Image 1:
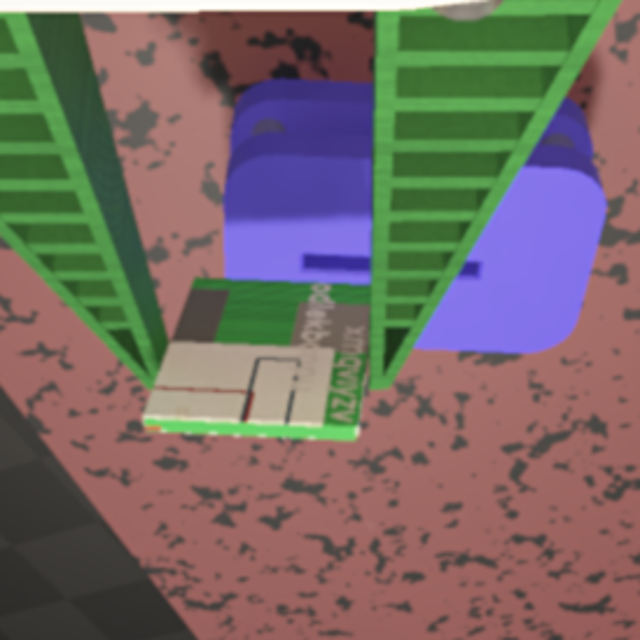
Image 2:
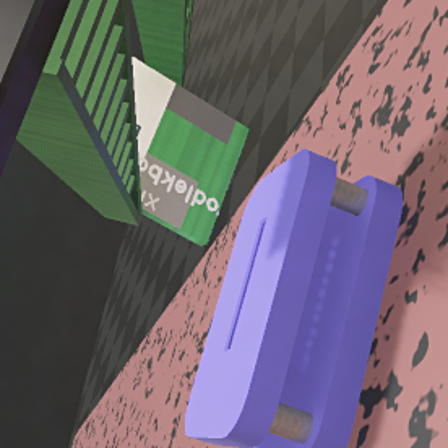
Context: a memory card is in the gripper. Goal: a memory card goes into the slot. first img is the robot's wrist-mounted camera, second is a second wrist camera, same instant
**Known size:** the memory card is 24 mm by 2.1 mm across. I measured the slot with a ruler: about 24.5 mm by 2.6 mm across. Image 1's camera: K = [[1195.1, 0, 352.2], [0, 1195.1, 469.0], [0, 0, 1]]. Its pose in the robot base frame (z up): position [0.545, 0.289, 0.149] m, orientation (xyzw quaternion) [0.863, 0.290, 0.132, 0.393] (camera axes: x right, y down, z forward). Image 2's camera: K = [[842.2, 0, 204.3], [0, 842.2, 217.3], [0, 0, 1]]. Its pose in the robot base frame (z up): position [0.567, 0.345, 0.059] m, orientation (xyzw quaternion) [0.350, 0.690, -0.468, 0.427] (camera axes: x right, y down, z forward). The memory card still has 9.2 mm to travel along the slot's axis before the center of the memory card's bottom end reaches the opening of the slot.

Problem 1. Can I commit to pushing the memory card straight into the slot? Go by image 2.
No. Tilt the memory card's back end 8 degrees toward the bottom of the picture and 9 degrees away from the viewer, pivoting on its leading end. Roll it 4 degrees clockwise, as seen from its back end. Move the memory card 14.9 mm toward the bottom of the picture and 1.3 mm toward the viewer. Then slide it straight in.

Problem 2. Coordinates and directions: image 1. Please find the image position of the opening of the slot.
(391, 266)

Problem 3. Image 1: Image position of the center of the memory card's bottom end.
(285, 286)

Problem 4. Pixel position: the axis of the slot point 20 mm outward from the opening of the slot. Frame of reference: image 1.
(394, 366)

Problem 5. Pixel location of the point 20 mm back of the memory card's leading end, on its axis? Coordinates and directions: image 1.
(264, 370)

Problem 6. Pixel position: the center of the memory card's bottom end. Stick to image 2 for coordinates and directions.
(226, 186)

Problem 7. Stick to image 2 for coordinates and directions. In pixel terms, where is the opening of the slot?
(245, 283)

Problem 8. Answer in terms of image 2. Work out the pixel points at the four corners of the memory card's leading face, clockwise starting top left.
(244, 133), (250, 129), (207, 244), (201, 246)

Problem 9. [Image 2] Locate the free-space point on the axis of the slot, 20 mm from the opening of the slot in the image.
(141, 244)

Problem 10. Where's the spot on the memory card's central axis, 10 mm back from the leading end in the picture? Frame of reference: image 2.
(180, 159)

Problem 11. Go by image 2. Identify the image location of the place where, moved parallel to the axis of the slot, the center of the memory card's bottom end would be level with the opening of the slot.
(273, 204)

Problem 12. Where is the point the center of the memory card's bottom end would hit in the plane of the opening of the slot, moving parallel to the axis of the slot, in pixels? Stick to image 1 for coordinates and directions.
(287, 243)

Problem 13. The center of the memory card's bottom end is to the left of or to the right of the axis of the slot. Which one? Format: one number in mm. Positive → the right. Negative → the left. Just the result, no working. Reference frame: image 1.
-14.4

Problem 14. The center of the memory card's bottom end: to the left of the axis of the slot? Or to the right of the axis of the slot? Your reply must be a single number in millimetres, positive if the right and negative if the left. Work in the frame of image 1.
-14.4
